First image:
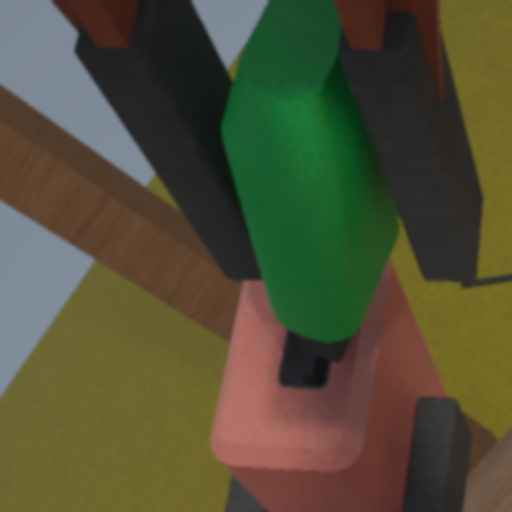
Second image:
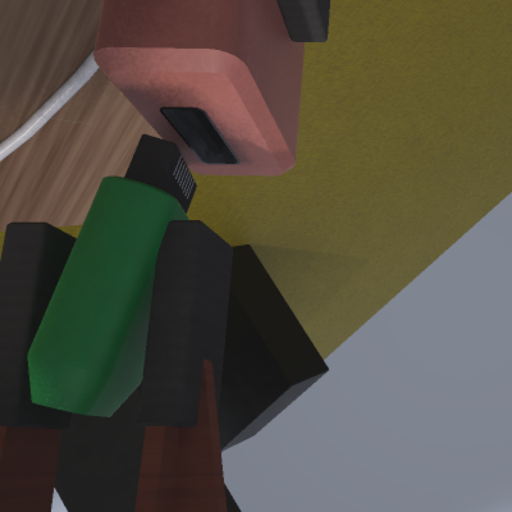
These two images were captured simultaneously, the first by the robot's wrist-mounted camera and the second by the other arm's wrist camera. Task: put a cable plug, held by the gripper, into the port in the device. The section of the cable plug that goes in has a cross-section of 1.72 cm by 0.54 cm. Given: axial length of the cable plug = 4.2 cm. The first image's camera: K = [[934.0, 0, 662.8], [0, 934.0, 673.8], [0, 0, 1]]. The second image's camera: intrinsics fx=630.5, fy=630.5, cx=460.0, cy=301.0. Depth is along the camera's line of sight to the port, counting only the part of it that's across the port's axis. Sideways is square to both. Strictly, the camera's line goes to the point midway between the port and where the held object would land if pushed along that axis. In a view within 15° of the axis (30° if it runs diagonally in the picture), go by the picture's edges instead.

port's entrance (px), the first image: (312, 328)
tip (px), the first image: (343, 305)
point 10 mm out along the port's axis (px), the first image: (283, 281)
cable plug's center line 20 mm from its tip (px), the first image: (326, 200)
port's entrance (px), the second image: (203, 138)
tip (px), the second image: (172, 161)
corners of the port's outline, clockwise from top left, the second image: (160, 108), (201, 108), (239, 163), (204, 162)
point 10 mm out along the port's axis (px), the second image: (196, 194)
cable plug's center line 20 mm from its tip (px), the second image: (127, 273)
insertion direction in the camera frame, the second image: [0.01, -0.97, 0.25]
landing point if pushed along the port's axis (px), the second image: (174, 142)
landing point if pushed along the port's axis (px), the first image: (351, 321)
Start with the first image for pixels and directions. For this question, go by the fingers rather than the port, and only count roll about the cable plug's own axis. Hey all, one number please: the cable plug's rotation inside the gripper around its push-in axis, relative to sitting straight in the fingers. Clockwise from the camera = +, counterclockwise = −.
14°
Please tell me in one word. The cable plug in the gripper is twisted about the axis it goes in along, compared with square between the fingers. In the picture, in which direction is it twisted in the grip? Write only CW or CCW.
CW
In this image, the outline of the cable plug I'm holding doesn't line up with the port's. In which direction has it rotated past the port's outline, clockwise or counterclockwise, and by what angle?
Clockwise, 11°.
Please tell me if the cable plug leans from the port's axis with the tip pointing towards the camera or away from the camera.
away
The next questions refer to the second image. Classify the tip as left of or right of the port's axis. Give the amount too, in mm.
4 mm left
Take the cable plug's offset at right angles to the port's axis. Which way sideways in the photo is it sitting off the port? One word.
left
